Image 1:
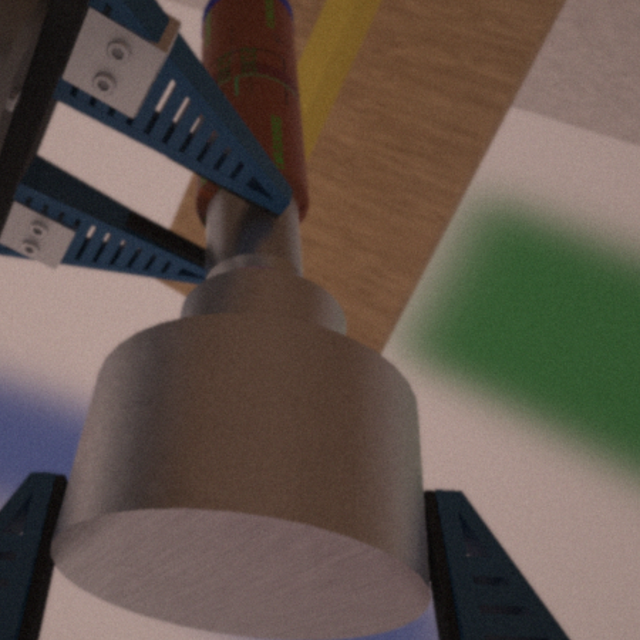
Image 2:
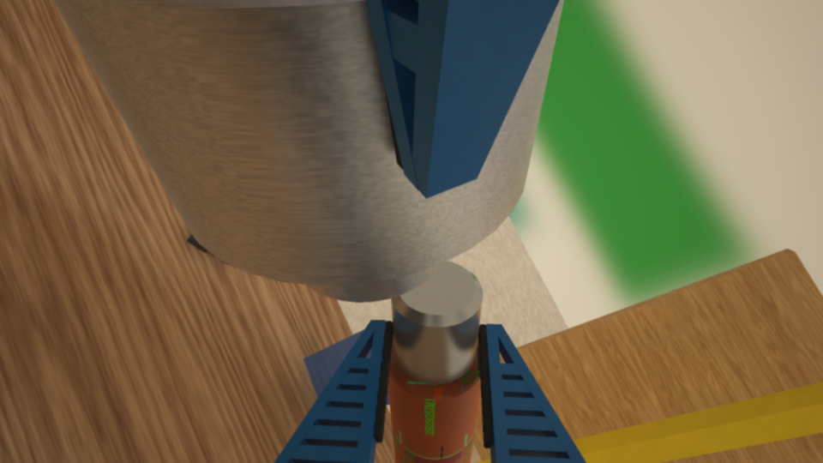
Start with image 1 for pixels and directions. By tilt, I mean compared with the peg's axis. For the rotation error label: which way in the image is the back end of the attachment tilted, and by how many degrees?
Left, 6°
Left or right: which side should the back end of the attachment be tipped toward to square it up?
Right
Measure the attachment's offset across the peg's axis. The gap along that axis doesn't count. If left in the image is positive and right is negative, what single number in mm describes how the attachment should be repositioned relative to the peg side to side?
+1.5 mm
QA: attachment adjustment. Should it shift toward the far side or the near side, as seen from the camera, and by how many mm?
Far side, 15.9 mm
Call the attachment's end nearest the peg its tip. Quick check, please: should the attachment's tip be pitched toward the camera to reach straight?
Yes
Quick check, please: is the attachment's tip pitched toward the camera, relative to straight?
No
